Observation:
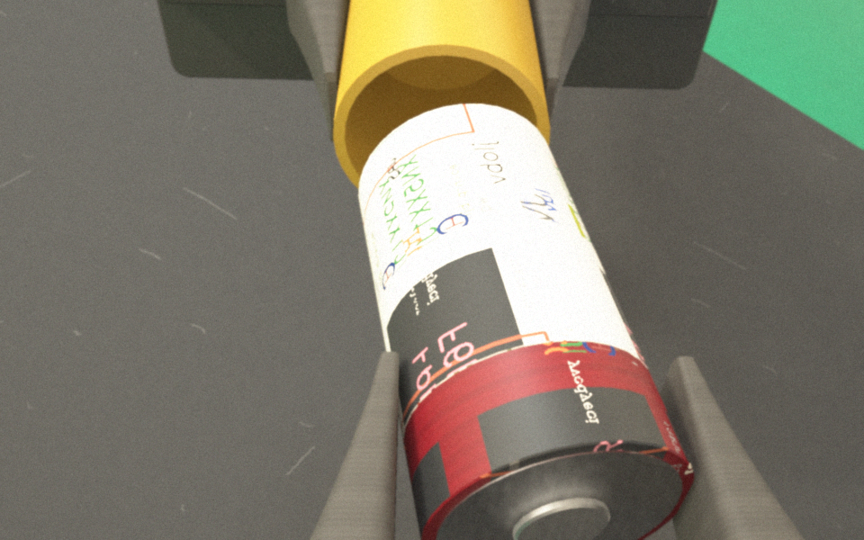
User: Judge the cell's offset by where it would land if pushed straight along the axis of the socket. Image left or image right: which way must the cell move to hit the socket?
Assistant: Image left
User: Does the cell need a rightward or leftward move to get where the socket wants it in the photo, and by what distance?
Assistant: Leftward, 2.3 mm
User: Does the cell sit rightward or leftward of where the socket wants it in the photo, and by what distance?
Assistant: Rightward, 2.3 mm
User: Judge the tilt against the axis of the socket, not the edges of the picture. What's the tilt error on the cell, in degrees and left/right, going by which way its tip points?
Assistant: 10° left
